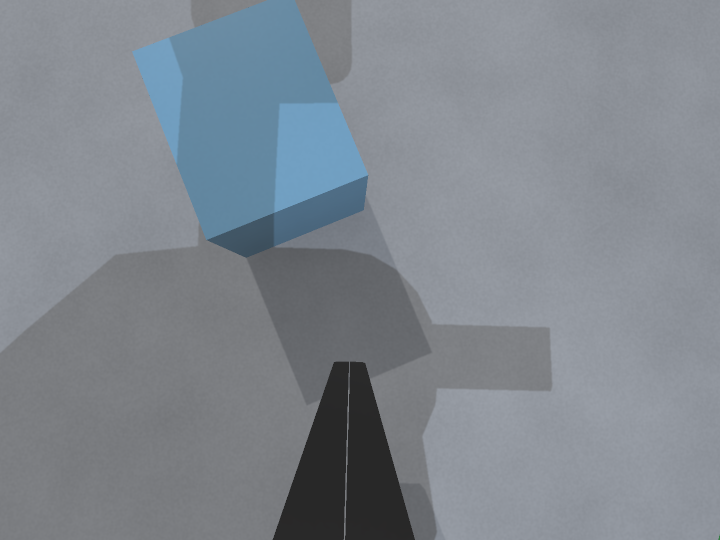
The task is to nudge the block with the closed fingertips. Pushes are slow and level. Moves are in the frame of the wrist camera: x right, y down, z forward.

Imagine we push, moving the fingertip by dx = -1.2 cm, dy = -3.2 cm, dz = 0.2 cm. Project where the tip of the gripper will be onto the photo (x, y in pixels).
(281, 193)

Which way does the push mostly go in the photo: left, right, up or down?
up

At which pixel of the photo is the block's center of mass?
(265, 143)

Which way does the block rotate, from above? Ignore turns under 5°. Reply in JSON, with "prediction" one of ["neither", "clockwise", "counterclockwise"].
{"prediction": "neither"}

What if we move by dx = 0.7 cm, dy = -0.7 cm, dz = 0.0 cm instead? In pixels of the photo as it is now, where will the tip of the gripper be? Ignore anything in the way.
(388, 330)

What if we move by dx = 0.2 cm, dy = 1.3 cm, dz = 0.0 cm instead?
(359, 441)
